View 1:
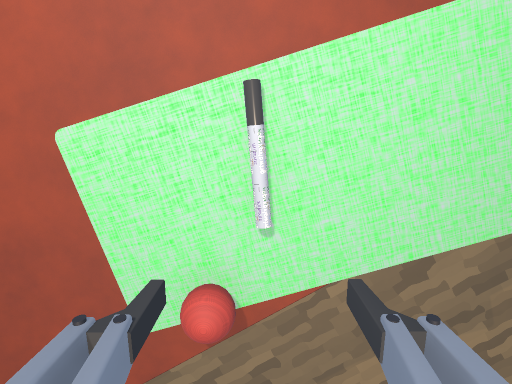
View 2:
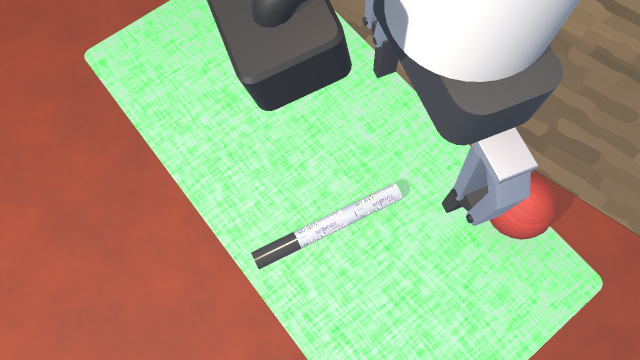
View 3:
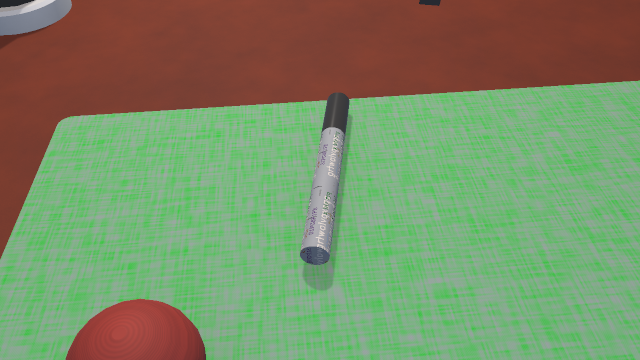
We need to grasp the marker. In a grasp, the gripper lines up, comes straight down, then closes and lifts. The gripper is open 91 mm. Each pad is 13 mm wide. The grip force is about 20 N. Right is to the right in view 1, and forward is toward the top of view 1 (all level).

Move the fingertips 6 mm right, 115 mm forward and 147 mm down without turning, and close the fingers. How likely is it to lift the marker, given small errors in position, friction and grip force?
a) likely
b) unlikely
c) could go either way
a
